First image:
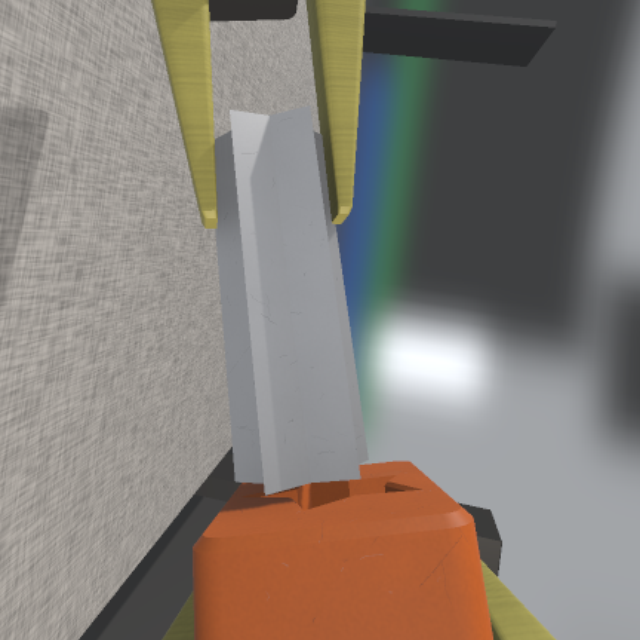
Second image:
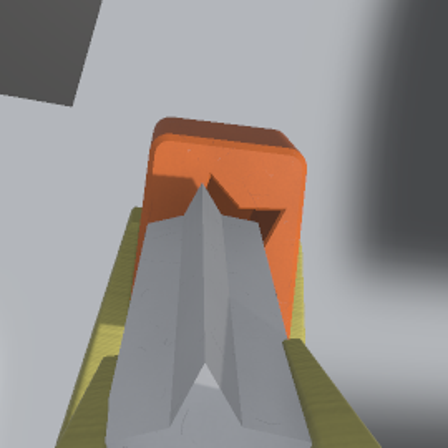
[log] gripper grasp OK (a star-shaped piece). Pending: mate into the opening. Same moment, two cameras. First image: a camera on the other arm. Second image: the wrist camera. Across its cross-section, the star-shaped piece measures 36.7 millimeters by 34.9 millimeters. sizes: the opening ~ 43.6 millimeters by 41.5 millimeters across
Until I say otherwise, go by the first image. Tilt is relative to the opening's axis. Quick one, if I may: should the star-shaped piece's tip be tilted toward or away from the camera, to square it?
Toward

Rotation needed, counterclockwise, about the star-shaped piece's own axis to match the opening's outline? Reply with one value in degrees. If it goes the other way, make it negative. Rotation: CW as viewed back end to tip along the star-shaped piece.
10

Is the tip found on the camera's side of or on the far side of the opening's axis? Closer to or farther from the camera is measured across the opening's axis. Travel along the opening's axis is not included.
far side

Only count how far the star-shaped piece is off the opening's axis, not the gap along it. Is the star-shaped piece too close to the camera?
No.

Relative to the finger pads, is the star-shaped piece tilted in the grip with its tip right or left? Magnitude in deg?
2° right
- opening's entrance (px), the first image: (335, 486)
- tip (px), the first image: (305, 474)
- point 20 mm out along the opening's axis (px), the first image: (327, 404)
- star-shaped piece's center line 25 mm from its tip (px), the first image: (294, 375)
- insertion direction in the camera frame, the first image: [0.10, 0.95, -0.30]
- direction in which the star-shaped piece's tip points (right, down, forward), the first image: [0.13, 0.96, -0.26]
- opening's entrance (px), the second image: (223, 245)
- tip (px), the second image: (203, 241)
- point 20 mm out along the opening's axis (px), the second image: (228, 270)
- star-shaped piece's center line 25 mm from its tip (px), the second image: (203, 277)
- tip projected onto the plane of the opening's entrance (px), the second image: (202, 237)
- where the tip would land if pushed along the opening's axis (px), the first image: (307, 488)
